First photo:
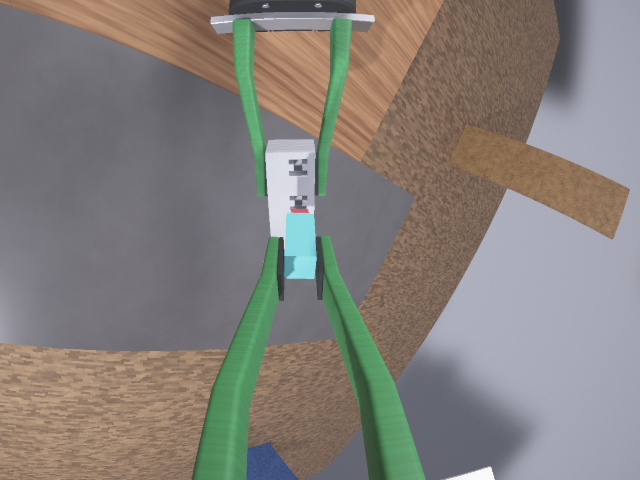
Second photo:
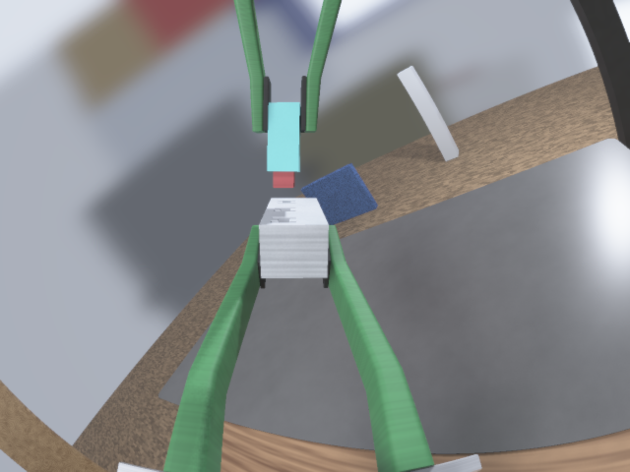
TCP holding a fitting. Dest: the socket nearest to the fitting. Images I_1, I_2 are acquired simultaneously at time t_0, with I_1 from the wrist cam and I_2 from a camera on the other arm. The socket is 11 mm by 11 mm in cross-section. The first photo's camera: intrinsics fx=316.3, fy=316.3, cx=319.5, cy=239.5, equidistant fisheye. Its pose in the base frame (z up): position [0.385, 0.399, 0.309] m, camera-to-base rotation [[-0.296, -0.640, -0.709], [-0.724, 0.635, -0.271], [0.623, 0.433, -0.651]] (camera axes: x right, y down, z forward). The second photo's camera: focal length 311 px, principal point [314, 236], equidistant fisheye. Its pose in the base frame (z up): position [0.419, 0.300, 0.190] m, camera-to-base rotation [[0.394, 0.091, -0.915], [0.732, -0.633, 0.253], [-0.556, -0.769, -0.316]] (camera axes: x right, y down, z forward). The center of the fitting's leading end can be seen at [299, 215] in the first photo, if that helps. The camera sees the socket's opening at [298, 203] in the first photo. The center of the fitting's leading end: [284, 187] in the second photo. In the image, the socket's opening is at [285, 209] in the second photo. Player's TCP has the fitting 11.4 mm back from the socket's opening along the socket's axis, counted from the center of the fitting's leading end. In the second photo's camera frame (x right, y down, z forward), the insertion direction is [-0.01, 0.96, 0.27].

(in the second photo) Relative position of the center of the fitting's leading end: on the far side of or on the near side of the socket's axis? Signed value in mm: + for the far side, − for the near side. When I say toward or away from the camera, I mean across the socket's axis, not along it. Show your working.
The second photo: leading end at [284, 187], socket at [285, 209]
The first photo: leading end at [299, 215], socket at [298, 203]
Let g be the gap along the axis, d the offset away from the second photo's camera, and s the offset to the right in the second photo
s ≈ -0.6 mm
In the second photo it looks 11.5 mm out along the axis: 0.98 g + 0.19 d = 11.5
In the first photo it looks 7.3 mm out along the axis: 0.5 g + 0.87 d + 0.03 s = 7.3
Solving: g = 11.4 mm, d = 1.9 mm
=> 1.9
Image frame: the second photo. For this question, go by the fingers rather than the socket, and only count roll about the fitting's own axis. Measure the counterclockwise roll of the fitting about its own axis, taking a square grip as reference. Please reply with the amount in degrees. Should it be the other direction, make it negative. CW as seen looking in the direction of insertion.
-3
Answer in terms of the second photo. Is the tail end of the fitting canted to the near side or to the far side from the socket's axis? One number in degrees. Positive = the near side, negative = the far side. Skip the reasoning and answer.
-5
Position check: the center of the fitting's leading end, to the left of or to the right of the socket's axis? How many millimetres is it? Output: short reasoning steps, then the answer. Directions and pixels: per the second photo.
Leading end at [284, 187], socket at [285, 209]
Gap along the axis ≈ 11.4 mm
Pushed straight in, it lands at [284, 208]
Its miss has a component of 1.2 px left
Scale that way ≈ 1.86 px/mm
Offset = 1.2 / 1.86 = 0.6 mm
=> 0.6 mm left
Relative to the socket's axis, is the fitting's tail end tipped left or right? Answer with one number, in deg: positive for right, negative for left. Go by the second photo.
0
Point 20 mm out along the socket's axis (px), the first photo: [298, 220]
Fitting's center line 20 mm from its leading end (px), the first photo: [299, 236]
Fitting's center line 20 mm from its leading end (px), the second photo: [284, 150]
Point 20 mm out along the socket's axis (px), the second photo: [285, 171]
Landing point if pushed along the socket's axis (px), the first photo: [299, 206]
